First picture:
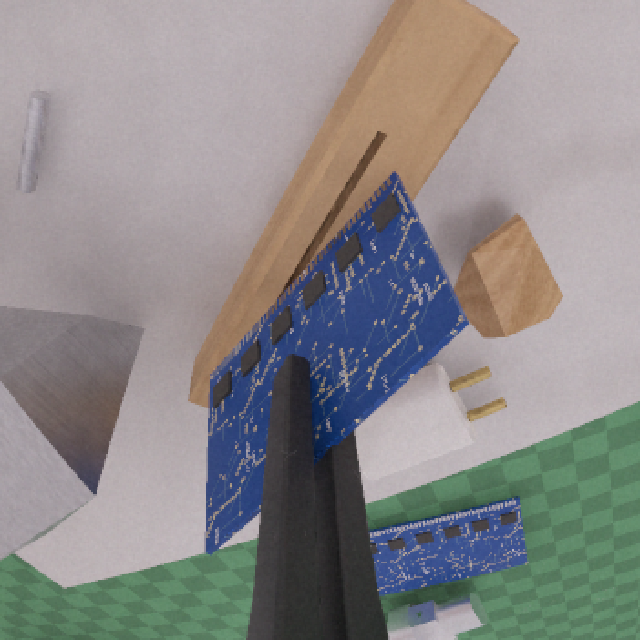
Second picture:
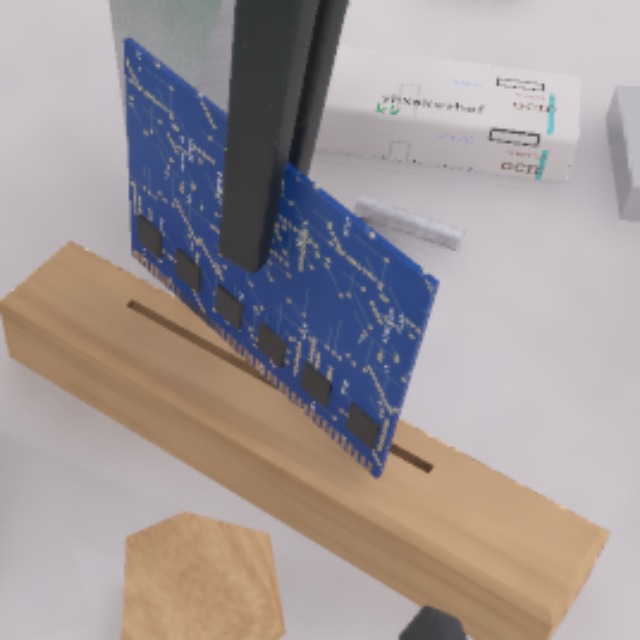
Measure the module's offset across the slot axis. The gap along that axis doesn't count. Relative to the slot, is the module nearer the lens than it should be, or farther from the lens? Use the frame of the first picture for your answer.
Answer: Farther

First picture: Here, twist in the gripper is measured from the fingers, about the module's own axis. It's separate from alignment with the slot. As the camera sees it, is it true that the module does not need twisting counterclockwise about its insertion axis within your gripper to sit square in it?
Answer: No

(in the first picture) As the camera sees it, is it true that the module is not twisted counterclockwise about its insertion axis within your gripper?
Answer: Yes

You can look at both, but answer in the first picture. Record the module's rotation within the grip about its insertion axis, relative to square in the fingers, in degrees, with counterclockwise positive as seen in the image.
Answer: -12°

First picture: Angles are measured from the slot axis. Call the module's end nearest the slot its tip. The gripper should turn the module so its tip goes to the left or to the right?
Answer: So the tip goes to the right.

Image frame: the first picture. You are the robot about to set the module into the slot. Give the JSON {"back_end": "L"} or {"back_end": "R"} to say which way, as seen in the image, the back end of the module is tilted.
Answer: {"back_end": "R"}

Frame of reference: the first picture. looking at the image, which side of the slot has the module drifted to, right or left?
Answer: left

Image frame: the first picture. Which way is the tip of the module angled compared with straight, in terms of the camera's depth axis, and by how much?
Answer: Away from the camera, 2°

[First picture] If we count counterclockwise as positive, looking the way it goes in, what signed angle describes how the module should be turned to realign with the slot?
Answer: 12°
